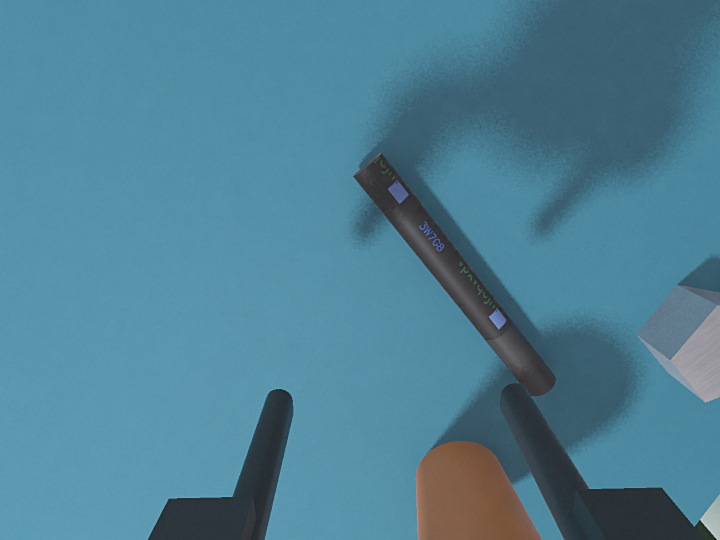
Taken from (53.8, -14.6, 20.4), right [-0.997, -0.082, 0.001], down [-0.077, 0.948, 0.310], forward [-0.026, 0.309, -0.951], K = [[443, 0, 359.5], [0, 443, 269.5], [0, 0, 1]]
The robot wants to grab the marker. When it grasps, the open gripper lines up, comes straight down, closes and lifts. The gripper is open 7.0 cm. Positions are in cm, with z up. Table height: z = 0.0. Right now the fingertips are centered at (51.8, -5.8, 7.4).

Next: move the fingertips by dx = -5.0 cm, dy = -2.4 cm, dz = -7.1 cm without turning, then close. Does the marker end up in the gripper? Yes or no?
Yes

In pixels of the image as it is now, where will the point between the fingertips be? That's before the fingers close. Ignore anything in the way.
(493, 279)

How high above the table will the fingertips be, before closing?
0.4 cm

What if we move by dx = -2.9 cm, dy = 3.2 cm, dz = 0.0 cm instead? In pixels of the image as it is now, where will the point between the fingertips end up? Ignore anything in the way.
(465, 482)

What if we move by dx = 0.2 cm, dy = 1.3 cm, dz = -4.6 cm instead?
(381, 364)

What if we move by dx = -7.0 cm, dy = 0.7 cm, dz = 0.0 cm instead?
(593, 431)

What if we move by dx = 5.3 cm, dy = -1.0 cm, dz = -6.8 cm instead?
(275, 291)

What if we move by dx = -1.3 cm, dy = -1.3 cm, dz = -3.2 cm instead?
(426, 329)

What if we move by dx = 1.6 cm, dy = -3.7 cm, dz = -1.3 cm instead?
(357, 283)

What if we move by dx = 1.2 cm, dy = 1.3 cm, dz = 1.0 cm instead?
(357, 449)

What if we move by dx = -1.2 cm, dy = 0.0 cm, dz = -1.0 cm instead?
(426, 387)
